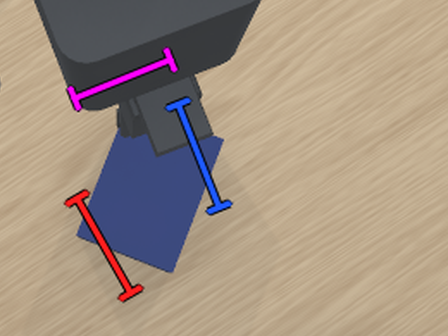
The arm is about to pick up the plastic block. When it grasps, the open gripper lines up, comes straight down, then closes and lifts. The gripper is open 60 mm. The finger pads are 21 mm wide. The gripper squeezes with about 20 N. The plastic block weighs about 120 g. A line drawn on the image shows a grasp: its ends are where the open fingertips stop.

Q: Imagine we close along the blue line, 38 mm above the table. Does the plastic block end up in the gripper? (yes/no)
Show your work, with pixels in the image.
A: Open fingertips: (178, 104) and (219, 207)
Way in: clear.
Between the pads: nothing. They close 7 mm short of it.
Answer: no
